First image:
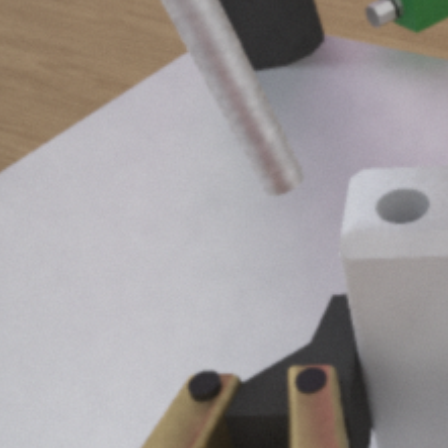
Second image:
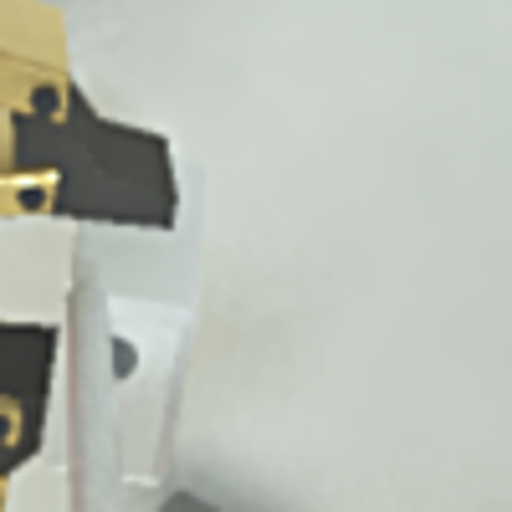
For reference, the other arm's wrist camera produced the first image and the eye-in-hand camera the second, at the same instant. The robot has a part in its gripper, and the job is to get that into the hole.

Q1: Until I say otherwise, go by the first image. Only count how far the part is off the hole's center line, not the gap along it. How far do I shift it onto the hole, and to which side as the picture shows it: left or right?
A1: 14.9 mm to the right

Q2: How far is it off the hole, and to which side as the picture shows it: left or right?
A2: 14.9 mm to the left

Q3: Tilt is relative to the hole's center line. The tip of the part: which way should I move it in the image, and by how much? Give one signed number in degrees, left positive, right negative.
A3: 13°

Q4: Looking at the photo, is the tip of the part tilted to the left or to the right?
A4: To the right.

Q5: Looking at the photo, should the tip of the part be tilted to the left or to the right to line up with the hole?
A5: To the left.

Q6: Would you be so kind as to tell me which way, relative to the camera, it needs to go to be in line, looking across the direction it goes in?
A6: Away from the camera

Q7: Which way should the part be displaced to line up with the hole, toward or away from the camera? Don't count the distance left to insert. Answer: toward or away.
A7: away

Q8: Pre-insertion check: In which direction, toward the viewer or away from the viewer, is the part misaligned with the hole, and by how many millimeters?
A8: Toward the viewer, 1.8 mm

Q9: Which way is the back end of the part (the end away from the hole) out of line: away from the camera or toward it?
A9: Away from the camera

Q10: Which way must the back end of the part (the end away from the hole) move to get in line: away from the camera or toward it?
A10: Toward it

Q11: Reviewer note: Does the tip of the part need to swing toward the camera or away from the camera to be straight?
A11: The tip needs to swing 6° away from the camera.
